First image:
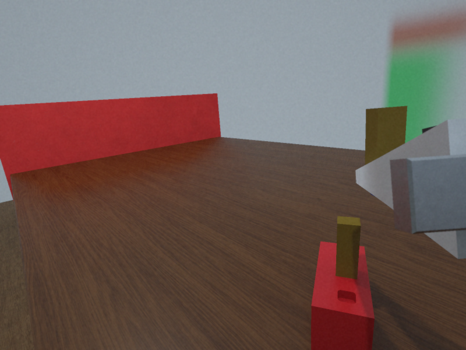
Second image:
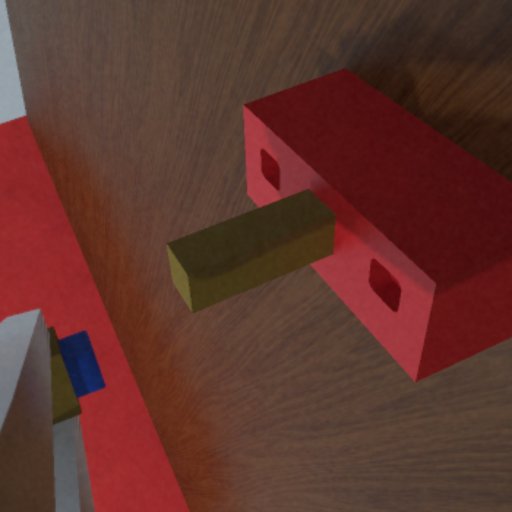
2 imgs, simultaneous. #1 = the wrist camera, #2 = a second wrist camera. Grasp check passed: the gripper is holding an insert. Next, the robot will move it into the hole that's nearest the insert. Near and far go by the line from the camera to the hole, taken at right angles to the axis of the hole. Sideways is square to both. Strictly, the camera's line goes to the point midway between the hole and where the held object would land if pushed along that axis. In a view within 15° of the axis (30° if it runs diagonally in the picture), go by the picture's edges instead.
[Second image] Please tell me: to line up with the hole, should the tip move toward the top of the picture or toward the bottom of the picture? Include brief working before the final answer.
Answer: Tip at (96,357), hole at (384,285)
Gap along the axis ≈ 68.1 mm
Pushed straight in, it lands at (388,235)
Its miss has a component of 44.0 px toward the top of the picture
Scale that way ≈ 4.64 px/mm
Offset = 44.0 / 4.64 = 9.5 mm
Answer: down
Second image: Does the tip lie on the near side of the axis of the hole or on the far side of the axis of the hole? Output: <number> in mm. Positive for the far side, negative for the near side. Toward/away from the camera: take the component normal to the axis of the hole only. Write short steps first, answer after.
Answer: The second image: tip at (96,357), hole at (384,285)
The first image: tip at (382,195), hole at (346,296)
Let g be the gap along the axis, d the offset away from the second image's camera, and s the offset downward in the second image
s ≈ -9.5 mm
In the second image it looks 55.0 mm out along the axis: 0.89 g + 0.46 d + 0.01 s = 55.0
In the first image it looks 15.1 mm across the axis (right is positive): -0.84 d - 0.54 s = 15.1
Solving: g = 68.0 mm, d = -11.9 mm
Answer: -11.9
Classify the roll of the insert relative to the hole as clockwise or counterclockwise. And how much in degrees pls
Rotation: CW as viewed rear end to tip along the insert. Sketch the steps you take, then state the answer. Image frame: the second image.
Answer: Across its tip, its midline runs from (89,338) to (102,377)
Matched to the hole, that would run from (91,343) to (100,371)
So it's rolled about 22° counterclockwise
Answer: counterclockwise, 22°
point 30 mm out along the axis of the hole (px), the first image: (348,254)
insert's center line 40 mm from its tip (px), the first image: (385,119)
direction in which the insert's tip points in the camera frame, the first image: [0.07, 0.98, 0.20]
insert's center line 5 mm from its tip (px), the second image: (72,366)
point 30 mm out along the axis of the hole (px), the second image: (269,335)
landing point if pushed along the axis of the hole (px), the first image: (373,300)
